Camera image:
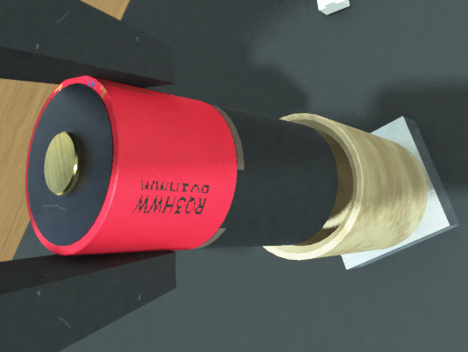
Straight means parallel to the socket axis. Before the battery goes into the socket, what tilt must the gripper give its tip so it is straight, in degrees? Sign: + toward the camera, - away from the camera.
-9°
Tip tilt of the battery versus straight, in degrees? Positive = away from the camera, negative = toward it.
-9°
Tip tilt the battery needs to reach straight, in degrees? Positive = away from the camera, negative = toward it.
+9°
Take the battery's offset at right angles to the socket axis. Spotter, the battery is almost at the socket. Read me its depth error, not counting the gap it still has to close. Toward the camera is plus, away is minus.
+2 mm
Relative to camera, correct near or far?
Far
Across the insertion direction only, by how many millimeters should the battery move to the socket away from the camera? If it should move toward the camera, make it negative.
+2 mm
